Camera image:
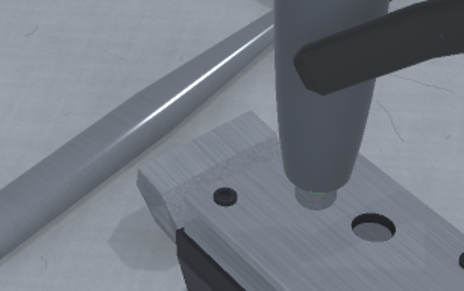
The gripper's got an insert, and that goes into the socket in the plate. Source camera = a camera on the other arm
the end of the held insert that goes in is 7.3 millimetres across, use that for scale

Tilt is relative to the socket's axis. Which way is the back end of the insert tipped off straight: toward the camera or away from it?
The back end is tipped toward the camera.
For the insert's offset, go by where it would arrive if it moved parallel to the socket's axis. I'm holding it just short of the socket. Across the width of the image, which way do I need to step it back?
To the right.
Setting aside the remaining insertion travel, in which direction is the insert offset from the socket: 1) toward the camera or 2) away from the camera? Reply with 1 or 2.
1
